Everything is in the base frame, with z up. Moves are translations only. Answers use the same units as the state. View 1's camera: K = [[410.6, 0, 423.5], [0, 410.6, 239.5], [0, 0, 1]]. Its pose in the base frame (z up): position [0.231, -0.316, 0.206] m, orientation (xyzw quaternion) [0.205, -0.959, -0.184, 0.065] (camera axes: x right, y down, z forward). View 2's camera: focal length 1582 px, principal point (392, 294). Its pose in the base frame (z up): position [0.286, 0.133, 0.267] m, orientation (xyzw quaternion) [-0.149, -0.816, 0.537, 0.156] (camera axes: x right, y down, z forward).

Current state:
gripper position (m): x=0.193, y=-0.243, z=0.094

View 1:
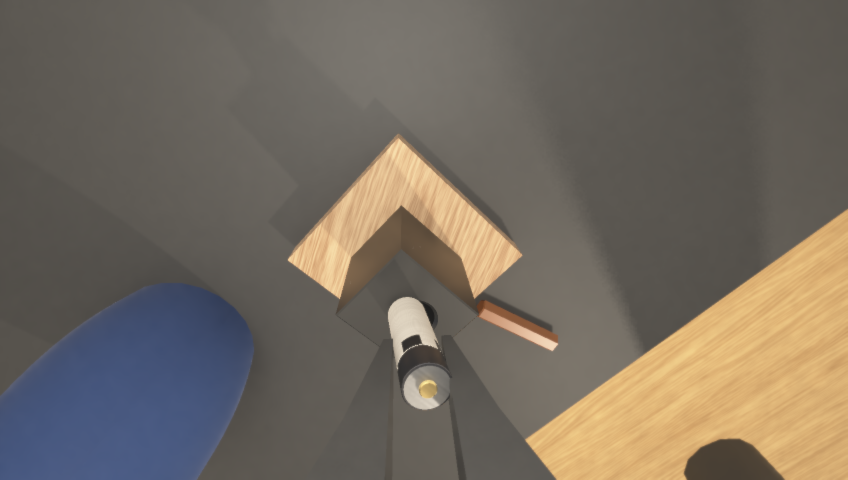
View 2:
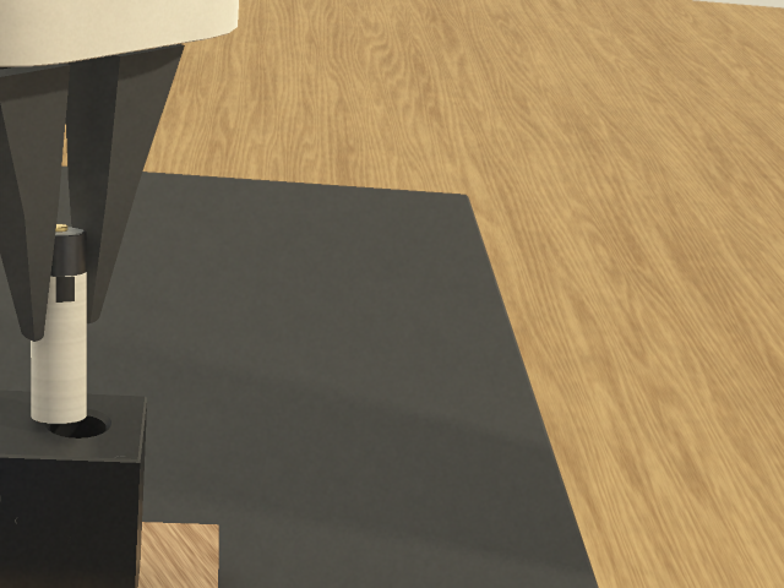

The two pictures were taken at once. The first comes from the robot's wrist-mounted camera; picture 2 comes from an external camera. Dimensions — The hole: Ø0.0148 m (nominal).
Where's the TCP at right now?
x=0.193, y=-0.243, z=0.094
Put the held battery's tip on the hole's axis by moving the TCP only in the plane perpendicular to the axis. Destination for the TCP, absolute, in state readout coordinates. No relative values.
x=0.188, y=-0.241, z=0.094
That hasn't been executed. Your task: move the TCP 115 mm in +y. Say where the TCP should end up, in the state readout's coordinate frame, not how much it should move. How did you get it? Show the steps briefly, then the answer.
Now at x=0.193, y=-0.243, z=0.094
Move by x=0.000, y=0.115, z=0.000
x: 0.193 + 0.000 = 0.193
y: -0.243 + 0.115 = -0.128
z: 0.094 + 0.000 = 0.094
So: x=0.193, y=-0.128, z=0.094
